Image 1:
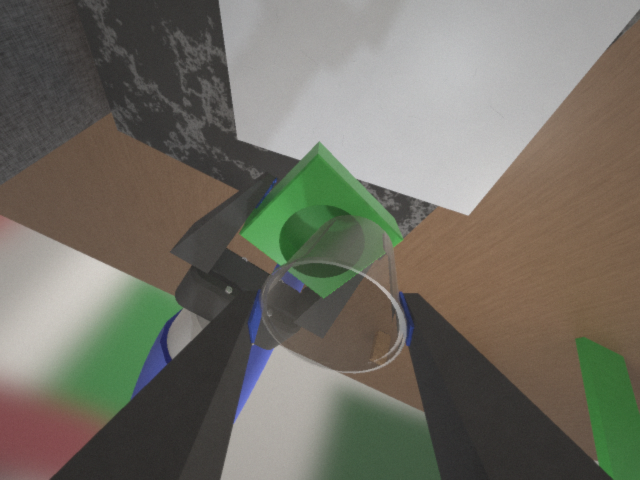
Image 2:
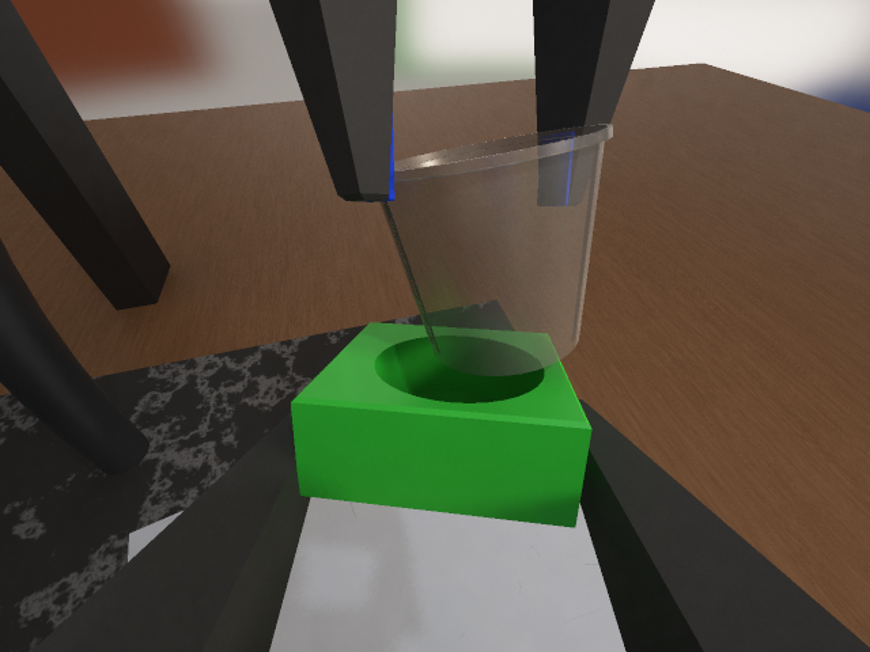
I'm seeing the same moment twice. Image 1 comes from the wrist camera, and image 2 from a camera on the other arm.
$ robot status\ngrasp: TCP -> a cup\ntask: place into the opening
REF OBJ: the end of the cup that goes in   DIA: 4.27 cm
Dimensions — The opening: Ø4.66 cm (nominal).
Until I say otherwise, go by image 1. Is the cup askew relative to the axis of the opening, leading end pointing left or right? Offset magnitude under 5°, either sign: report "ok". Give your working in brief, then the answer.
Leading end at [352, 251]
50 mm back along its center line: [328, 320]
If it were straight, that would be at [362, 324]
The difference has a component of 33.1 px left
At about 2.62 px/mm, that's 33.1 / 2.62 = 12.6 mm
Its tail end leans asin(12.6 / 50) = 15° that way, so its leading end points right
=> right
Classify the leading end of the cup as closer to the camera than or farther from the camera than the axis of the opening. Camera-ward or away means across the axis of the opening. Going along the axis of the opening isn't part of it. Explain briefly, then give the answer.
Image 1: leading end at [352, 251], opening at [321, 244]
Image 2: leading end at [503, 334], opening at [458, 362]
Let g be the gap along the axis, d the offset away from image 1's camera, and s the offset to the right in image 1
s ≈ 16.0 mm
In image 1 it looks 3.6 mm out along the axis: 0.53 g + 0.84 d - 0.08 s = 3.6
In image 2 it looks 9.0 mm out along the axis: 0.92 g - 0.27 d + 0.28 s = 9.0
Solving: g = 5.6 mm, d = 2.3 mm
=> farther
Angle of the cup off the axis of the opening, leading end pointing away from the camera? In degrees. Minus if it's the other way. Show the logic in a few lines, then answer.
If it were straight, the cup would be seen about 34° from end-on
It's seen about 34° from end-on
Its tail end leans 34 - 34 = 0°
=> 0
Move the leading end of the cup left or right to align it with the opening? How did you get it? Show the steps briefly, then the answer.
Leading end at [352, 251], opening at [321, 244]
Gap along the axis ≈ 5.5 mm
Pushed straight in, it lands at [351, 246]
Its miss has a component of 29.5 px right
Scale that way ≈ 1.84 px/mm
Offset = 29.5 / 1.84 = 16.0 mm
=> left
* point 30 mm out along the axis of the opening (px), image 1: [320, 279]
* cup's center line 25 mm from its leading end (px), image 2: [493, 253]
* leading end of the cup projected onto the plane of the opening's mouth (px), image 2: [501, 352]
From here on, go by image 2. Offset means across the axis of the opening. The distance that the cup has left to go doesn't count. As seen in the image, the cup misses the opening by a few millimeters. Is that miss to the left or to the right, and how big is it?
To the right, 12.1 mm
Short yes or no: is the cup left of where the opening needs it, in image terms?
No
